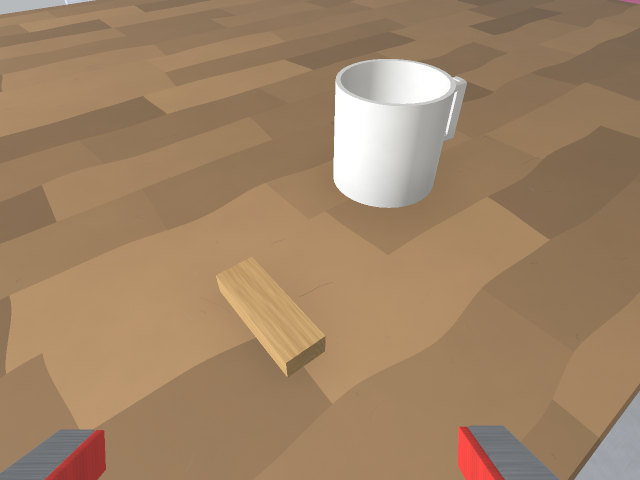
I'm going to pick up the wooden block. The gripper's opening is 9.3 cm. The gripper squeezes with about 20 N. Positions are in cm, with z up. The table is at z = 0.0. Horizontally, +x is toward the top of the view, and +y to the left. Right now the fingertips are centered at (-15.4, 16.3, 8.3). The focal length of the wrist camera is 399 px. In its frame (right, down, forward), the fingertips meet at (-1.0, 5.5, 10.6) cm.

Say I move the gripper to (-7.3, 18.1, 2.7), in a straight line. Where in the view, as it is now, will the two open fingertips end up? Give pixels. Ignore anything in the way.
(173, 320) and (356, 319)

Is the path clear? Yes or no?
Yes

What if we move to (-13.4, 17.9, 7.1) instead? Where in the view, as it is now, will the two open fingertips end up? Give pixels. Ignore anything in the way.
(94, 398) and (384, 395)
